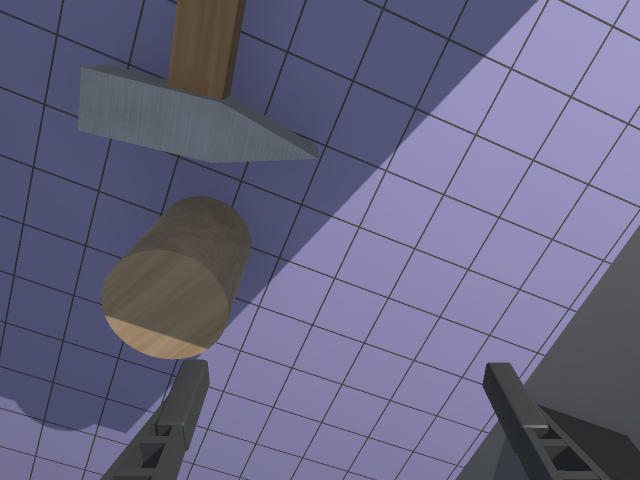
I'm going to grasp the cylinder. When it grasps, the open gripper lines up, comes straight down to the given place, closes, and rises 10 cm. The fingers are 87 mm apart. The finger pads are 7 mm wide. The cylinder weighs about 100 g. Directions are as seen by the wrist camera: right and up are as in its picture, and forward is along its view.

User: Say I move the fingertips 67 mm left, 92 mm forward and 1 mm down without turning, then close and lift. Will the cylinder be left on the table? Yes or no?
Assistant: Yes

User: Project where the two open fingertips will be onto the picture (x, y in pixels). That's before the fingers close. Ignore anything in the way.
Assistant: (120, 322) and (290, 324)

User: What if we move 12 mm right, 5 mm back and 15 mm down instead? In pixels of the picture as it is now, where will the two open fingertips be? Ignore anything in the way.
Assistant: (243, 427) and (528, 429)

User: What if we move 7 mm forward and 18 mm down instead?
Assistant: (213, 419) and (476, 421)

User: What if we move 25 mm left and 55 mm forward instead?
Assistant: (182, 336) and (382, 338)

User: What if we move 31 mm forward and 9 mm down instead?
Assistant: (228, 371) and (455, 373)

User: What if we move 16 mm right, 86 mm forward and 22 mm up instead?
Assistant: (281, 278) and (454, 280)

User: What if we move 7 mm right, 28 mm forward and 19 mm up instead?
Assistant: (246, 299) and (477, 301)
